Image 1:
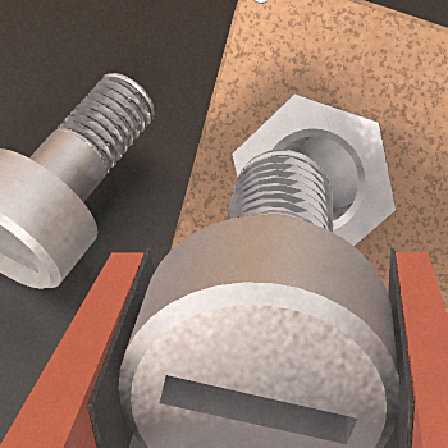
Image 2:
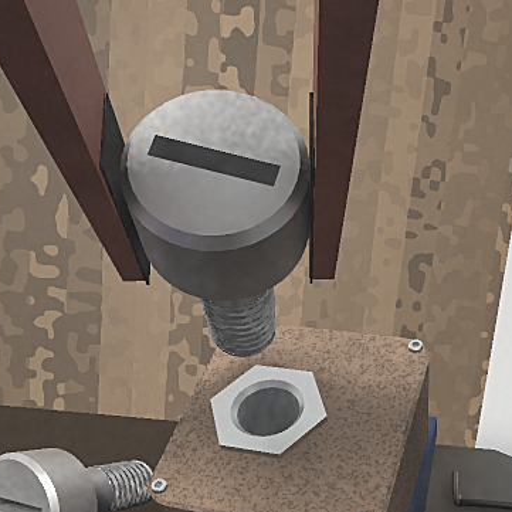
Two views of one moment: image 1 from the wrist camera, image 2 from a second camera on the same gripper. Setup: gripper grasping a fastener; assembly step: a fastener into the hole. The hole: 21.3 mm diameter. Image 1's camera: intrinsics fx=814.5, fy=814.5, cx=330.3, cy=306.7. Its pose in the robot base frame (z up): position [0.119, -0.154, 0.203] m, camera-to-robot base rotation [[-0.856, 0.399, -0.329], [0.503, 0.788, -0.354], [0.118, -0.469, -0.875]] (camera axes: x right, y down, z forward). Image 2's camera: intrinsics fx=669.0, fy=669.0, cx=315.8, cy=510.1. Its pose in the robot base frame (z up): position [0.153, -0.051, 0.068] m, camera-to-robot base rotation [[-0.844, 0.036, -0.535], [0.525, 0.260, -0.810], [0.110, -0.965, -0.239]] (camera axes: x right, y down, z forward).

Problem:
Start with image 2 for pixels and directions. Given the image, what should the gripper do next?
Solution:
Tilt the fastener's rear end 3.1° to the left and 20.6° further from the camera, pivoting on its tip. Shift the fastener 1 mm nearer to the camera. Then slide it straight in.
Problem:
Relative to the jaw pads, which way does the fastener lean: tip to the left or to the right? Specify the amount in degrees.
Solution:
0.0°
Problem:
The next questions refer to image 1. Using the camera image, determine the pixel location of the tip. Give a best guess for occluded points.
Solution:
[283, 193]
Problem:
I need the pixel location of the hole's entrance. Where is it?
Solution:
[313, 182]
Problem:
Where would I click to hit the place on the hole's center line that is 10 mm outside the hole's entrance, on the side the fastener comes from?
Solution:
[306, 186]
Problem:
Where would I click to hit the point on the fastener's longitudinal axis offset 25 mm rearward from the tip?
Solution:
[276, 257]
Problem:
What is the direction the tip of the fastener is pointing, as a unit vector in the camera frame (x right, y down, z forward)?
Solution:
[0.00, -0.56, 0.83]
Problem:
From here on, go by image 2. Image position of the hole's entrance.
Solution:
[267, 407]
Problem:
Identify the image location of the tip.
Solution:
[243, 328]
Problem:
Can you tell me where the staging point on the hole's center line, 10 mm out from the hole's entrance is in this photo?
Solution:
[261, 386]
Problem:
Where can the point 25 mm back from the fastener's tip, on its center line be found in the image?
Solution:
[234, 278]
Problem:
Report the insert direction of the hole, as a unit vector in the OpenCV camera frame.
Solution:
[0.13, 0.54, 0.83]
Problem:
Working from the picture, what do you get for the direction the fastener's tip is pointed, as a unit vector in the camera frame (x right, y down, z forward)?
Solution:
[-0.02, 0.24, 0.97]
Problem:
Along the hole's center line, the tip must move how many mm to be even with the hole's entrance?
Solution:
34 mm
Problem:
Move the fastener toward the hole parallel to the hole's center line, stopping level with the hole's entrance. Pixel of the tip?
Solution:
[265, 405]
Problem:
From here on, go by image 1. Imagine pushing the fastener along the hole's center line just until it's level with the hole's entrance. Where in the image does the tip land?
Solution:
[310, 177]
